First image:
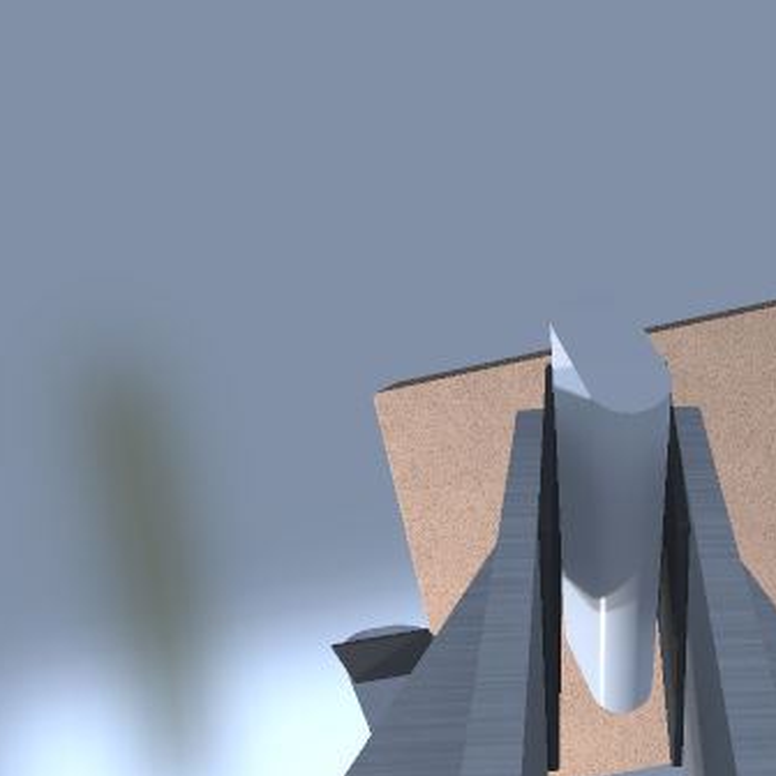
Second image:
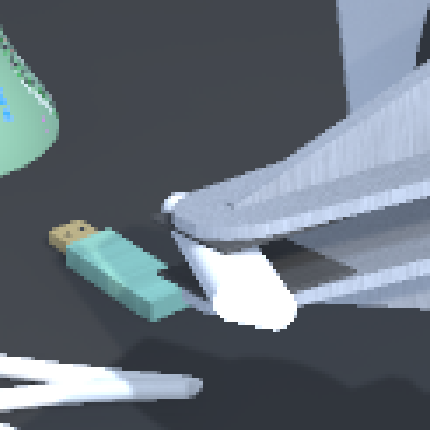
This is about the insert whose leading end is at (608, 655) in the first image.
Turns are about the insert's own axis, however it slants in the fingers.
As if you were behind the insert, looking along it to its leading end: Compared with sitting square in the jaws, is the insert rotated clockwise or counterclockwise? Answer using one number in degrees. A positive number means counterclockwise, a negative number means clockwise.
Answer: 22
